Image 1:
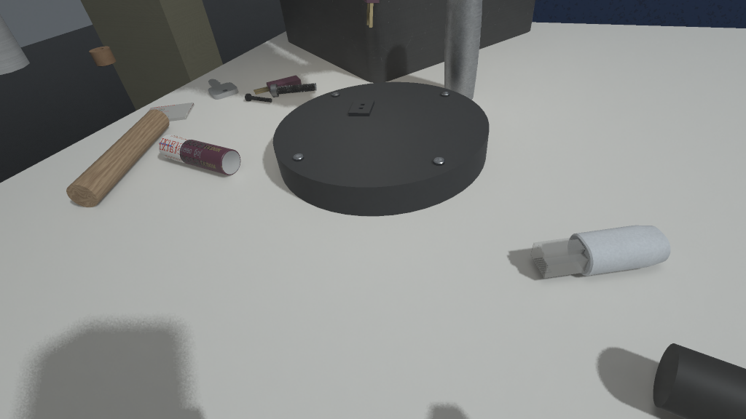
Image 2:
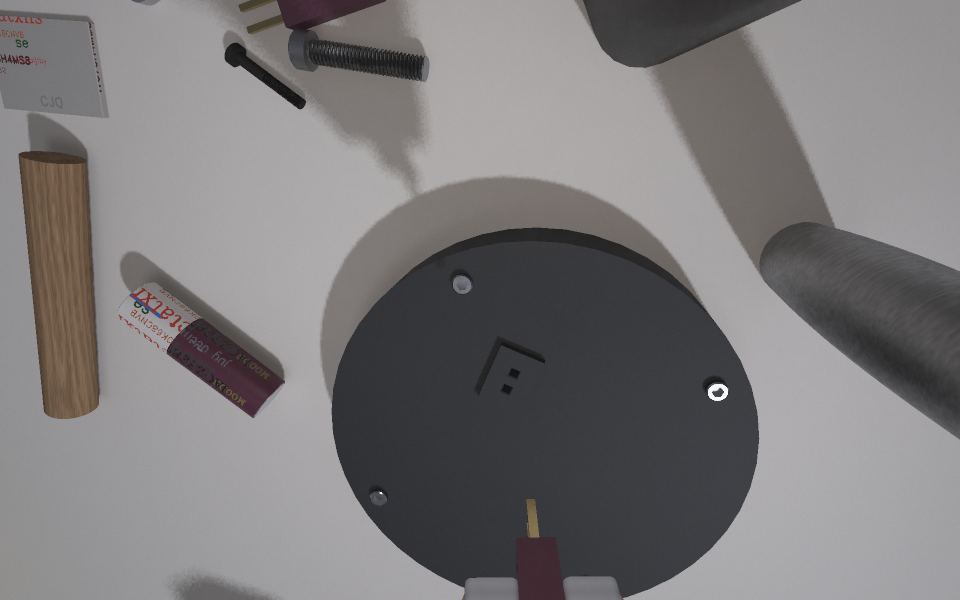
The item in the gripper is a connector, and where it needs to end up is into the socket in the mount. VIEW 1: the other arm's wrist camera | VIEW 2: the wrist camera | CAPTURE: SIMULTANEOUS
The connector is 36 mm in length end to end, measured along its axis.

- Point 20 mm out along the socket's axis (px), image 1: [357, 71]
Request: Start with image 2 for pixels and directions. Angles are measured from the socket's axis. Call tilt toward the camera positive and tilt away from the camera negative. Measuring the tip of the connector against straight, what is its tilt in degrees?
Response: -2°
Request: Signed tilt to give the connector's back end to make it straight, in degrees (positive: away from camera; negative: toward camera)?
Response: +2°
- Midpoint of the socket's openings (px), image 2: [510, 381]
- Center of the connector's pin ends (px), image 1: [369, 25]
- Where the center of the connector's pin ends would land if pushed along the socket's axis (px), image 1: [376, 105]
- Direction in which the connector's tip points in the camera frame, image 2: [0.03, -0.30, 0.95]
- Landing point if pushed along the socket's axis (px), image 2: [540, 393]
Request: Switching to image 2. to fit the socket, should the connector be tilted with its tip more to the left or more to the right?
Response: right
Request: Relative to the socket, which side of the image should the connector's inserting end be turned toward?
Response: Right
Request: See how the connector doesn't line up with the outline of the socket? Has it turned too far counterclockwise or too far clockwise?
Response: counterclockwise
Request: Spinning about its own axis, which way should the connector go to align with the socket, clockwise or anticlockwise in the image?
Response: It should go clockwise.
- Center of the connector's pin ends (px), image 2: [530, 514]
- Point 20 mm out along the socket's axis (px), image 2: [501, 424]
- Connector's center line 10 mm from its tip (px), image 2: [535, 559]
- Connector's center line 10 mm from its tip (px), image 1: [370, 3]
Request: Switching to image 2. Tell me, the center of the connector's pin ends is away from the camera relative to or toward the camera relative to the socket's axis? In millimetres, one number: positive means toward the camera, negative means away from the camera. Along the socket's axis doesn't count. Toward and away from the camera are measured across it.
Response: -1.9
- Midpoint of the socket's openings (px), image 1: [361, 106]
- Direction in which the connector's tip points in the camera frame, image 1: [-0.04, 0.80, 0.60]
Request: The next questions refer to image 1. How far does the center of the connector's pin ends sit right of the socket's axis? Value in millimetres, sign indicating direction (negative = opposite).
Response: +8.3
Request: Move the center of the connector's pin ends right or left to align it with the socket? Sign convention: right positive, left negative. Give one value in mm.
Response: -8.3
